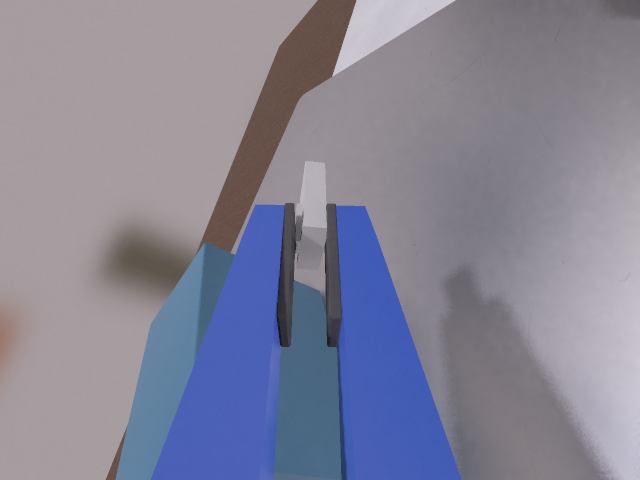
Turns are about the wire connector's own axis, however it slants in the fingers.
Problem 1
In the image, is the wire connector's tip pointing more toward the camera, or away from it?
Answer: away
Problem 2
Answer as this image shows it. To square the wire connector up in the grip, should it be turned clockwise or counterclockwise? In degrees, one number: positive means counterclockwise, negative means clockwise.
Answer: 7
